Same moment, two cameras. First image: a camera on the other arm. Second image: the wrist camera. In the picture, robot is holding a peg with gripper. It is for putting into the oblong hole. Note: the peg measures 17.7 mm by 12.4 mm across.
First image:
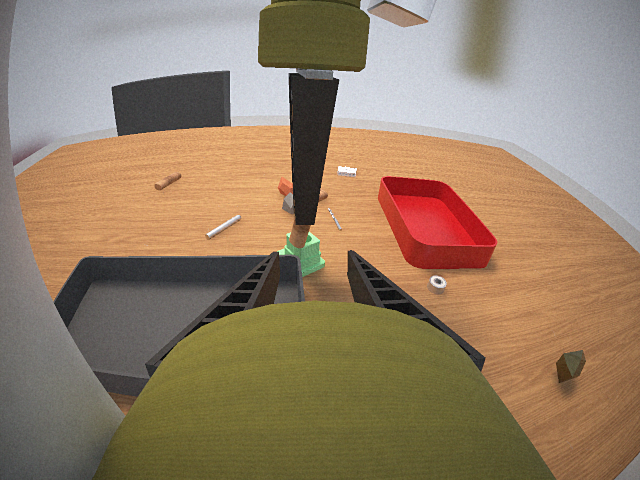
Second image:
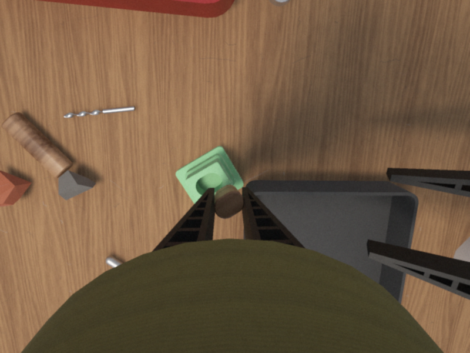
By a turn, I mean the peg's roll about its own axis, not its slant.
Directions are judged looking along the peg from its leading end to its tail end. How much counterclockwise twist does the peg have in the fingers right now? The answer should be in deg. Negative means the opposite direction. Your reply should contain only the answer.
-30.8

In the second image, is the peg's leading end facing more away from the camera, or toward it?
away
